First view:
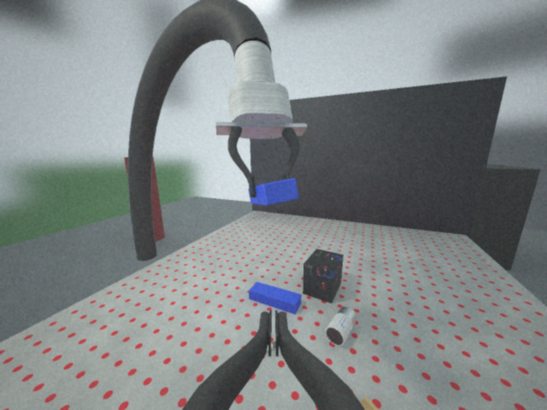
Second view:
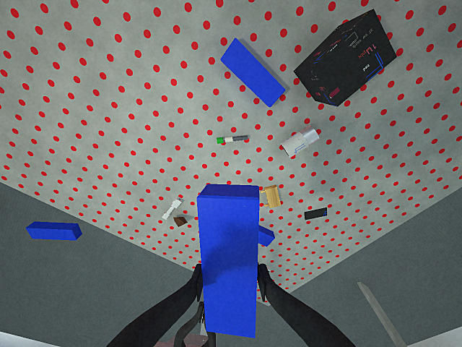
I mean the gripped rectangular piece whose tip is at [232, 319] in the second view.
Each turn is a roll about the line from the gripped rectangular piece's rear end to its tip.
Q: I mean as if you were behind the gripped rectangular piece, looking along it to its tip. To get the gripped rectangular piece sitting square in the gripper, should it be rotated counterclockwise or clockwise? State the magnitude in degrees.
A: counterclockwise, 8 degrees

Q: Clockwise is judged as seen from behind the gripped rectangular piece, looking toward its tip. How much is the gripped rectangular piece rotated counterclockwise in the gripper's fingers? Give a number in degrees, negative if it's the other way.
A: -8
